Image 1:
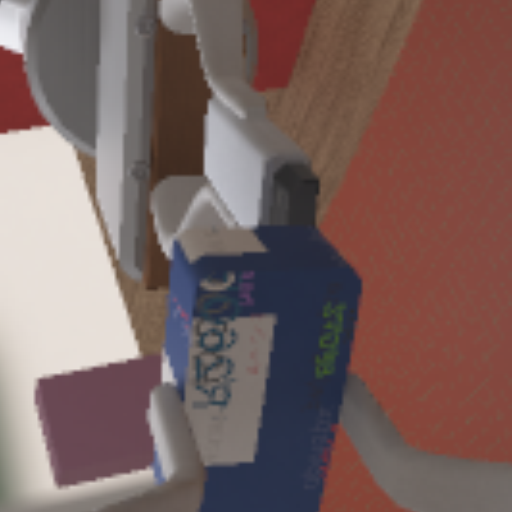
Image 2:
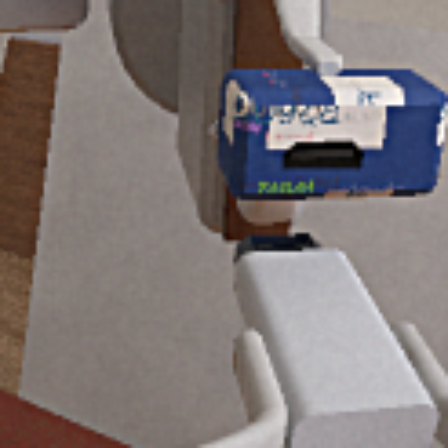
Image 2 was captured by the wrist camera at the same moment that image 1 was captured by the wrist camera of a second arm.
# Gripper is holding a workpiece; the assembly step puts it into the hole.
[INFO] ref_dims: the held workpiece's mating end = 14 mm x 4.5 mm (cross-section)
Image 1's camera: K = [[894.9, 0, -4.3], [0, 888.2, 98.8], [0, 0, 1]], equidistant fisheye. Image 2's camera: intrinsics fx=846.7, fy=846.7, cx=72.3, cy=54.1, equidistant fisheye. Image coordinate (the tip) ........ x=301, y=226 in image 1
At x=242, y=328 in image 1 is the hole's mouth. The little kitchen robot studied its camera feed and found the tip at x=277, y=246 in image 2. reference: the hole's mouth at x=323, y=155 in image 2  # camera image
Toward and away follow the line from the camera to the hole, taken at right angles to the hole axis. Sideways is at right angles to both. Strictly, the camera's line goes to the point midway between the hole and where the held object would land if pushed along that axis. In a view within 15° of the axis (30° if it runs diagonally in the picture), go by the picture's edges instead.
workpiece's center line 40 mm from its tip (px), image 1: x=236, y=149
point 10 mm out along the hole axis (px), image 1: x=225, y=296
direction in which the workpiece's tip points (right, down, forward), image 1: [-0.02, 0.23, -0.97]
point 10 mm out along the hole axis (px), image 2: x=340, y=176
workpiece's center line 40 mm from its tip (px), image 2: x=346, y=395
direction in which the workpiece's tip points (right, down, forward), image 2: [0.00, -0.25, 0.97]
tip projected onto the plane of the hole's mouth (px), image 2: x=262, y=216
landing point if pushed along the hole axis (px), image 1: x=328, y=257

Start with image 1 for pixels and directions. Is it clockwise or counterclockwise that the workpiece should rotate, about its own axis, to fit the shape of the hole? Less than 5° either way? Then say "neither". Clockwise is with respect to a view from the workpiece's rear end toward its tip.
neither

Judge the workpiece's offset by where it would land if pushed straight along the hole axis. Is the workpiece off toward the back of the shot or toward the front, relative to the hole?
Toward the front

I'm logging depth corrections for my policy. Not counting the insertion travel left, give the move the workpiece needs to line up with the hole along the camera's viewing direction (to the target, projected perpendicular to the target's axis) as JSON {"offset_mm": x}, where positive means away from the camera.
{"offset_mm": 1.3}

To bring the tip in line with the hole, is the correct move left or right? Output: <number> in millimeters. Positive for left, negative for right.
+14.9

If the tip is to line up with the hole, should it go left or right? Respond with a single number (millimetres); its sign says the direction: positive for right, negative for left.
-14.9

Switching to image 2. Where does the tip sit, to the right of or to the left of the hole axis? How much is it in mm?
left, 10.0 mm

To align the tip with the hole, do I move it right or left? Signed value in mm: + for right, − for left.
+10.0
